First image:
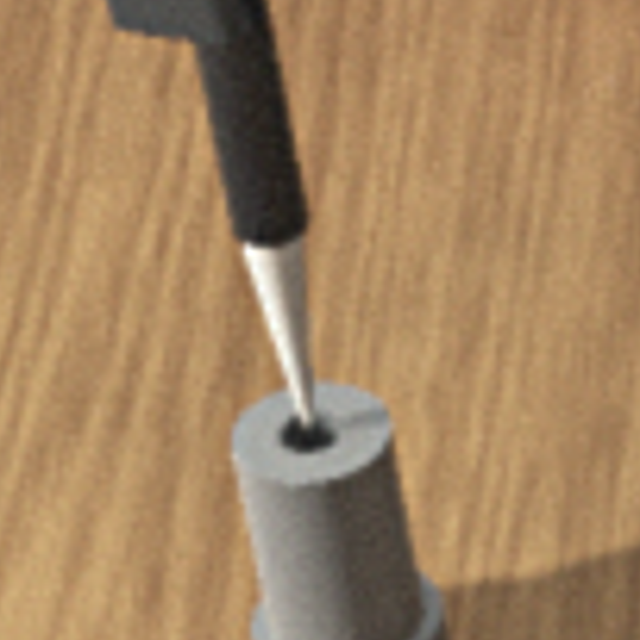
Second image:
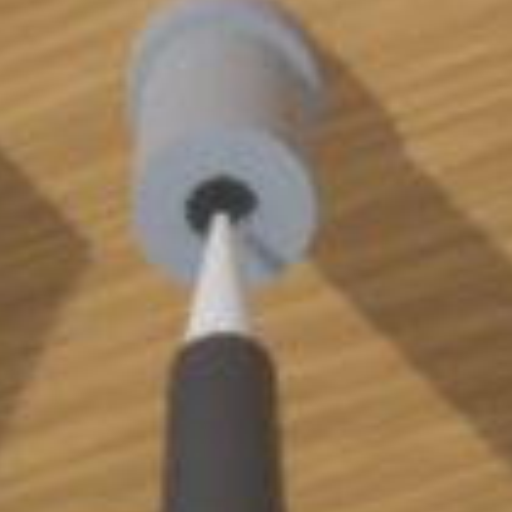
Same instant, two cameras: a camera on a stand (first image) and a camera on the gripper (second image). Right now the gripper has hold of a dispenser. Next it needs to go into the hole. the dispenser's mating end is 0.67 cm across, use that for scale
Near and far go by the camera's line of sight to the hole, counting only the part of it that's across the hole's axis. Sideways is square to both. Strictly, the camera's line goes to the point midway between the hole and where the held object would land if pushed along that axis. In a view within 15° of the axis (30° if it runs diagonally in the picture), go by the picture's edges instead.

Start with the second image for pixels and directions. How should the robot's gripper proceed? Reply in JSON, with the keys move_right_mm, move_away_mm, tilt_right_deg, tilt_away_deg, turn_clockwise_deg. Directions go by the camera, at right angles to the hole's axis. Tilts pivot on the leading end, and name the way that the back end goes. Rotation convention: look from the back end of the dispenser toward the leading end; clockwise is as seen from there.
{"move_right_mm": 0.1, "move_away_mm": -0.1, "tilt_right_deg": 0, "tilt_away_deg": 0, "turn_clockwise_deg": 0}
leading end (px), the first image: (309, 420)
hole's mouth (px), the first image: (311, 432)
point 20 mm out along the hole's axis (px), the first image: (284, 298)
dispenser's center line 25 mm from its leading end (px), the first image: (275, 250)
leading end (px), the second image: (222, 220)
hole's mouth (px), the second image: (222, 211)
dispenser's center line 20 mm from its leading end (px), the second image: (222, 324)
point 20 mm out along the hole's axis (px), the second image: (222, 312)
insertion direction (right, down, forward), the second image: [0.00, -0.36, 0.93]
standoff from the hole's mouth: 1.9 mm
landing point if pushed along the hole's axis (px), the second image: (222, 212)
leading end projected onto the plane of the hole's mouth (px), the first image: (311, 433)
